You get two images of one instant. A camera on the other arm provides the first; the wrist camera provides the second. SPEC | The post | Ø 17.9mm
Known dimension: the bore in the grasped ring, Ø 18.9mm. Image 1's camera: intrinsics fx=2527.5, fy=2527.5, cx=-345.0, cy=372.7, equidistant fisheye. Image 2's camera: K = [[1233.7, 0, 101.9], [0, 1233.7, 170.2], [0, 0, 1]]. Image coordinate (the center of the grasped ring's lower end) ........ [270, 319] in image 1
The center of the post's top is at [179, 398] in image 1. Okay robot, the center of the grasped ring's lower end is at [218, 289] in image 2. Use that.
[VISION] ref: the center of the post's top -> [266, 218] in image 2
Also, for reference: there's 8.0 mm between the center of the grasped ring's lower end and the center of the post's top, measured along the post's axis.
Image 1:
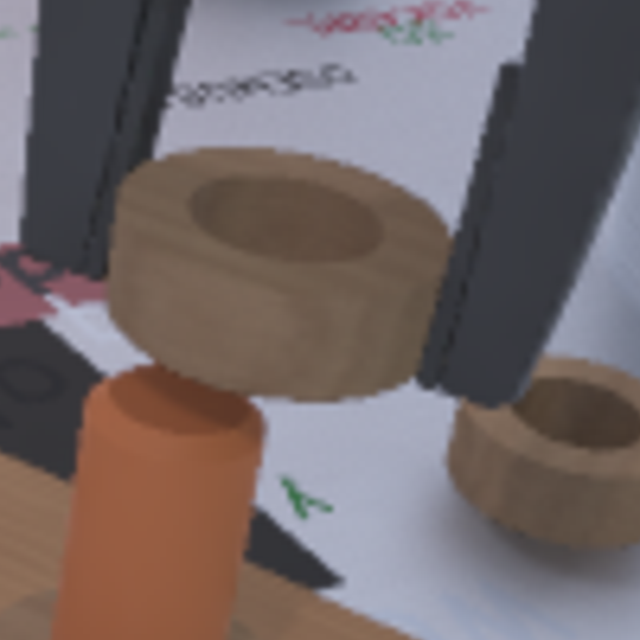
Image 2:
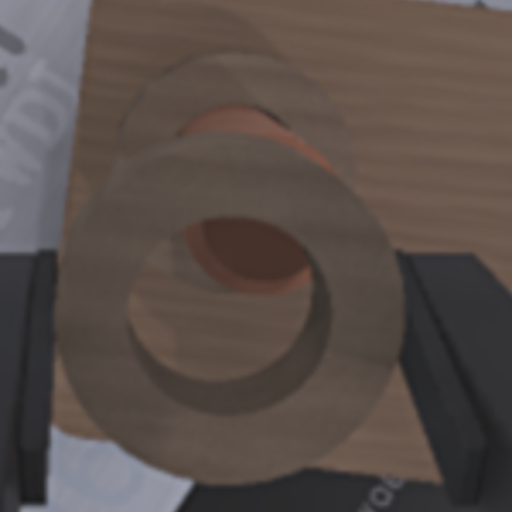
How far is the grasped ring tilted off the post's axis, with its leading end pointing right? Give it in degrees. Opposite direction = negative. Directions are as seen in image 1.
0

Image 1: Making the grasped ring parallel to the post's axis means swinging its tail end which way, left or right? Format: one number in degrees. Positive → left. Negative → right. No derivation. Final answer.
0

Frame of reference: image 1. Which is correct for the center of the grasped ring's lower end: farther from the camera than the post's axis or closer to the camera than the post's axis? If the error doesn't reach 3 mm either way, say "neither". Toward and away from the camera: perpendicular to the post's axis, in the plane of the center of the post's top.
farther

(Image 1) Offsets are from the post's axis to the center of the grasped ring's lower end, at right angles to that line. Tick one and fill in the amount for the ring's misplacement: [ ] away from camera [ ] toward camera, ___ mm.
Away from camera, 3.9 mm
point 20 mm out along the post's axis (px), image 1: [209, 211]
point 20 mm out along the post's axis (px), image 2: [295, 257]
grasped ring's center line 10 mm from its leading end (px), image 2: [228, 315]
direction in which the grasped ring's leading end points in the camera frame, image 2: [-0.01, -0.14, 0.99]
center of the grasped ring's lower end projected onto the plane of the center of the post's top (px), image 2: [211, 272]
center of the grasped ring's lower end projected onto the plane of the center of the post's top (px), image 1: [257, 392]

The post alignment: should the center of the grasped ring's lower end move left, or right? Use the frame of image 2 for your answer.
right

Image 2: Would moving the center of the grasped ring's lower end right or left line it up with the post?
right
